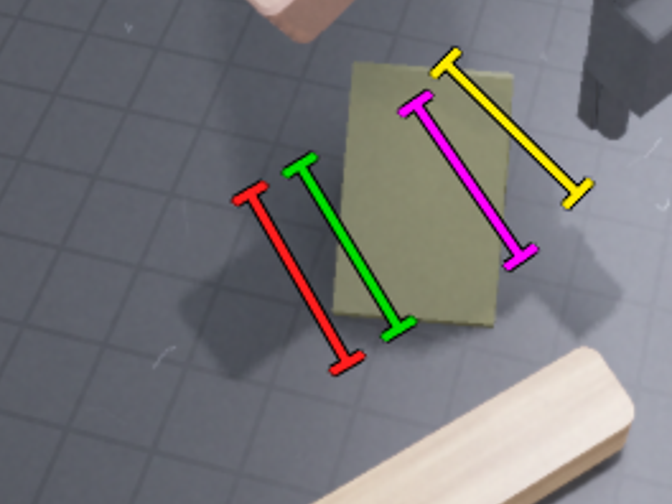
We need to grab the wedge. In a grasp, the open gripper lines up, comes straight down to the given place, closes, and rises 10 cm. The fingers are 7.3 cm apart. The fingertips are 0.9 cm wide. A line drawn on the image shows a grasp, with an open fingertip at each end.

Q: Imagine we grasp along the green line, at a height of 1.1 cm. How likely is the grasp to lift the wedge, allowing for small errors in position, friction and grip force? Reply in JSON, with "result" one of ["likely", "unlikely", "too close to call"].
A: {"result": "unlikely"}
